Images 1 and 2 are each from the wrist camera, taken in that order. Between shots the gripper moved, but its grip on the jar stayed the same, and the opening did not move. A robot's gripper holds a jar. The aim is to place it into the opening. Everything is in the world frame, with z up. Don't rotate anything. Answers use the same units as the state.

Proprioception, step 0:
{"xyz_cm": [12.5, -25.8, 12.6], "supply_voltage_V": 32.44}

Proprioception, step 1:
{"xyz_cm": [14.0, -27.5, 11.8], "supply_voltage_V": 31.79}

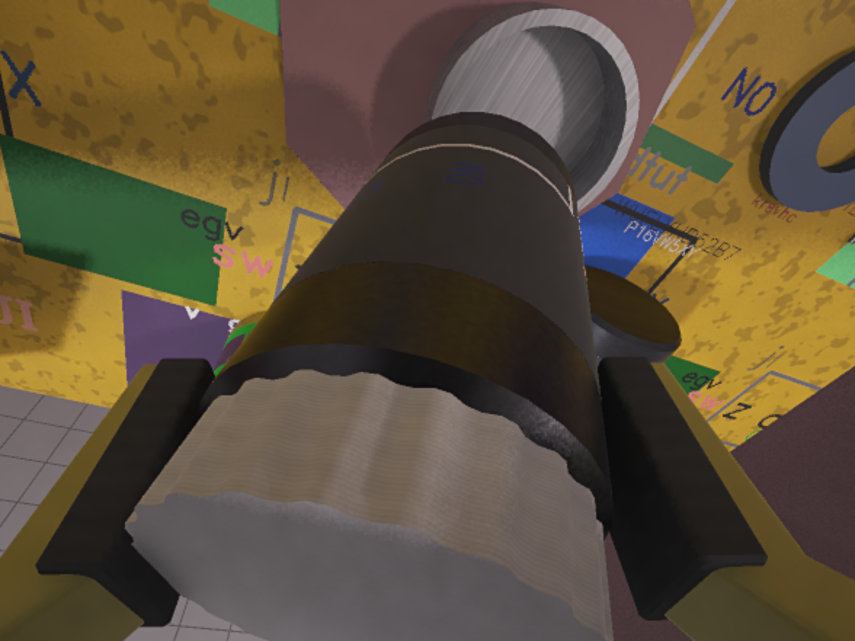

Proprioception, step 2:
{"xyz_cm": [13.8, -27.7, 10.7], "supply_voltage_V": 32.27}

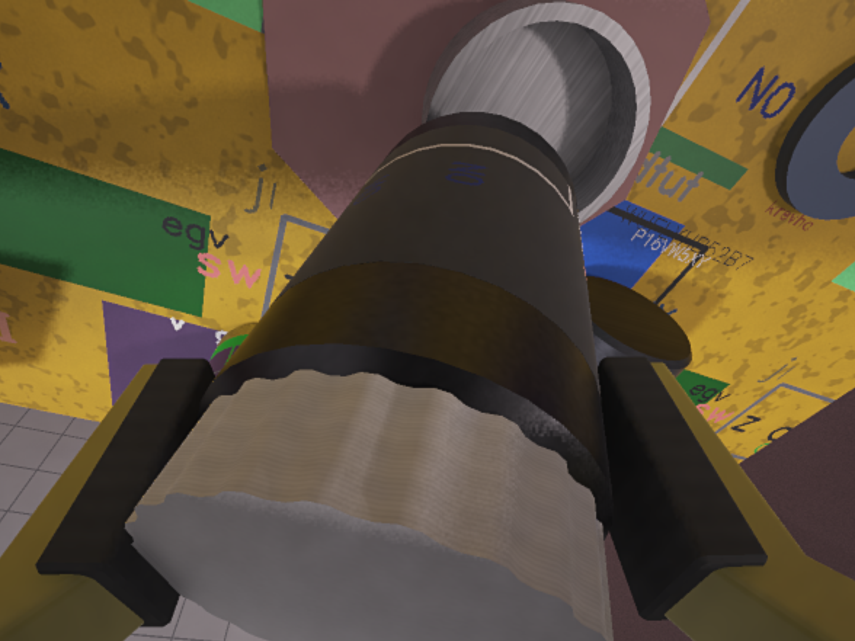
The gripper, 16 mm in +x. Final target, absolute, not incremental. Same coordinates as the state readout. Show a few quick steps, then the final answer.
Now at [13.8, -27.7, 10.7]
Move by [1.6, 0.0, 0.0]
x: 13.8 + 1.6 = 15.4
y: -27.7 + 0.0 = -27.7
z: 10.7 + 0.0 = 10.7
So: [15.4, -27.7, 10.7]

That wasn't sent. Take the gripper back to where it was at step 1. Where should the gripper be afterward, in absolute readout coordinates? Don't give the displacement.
[14.0, -27.5, 11.8]
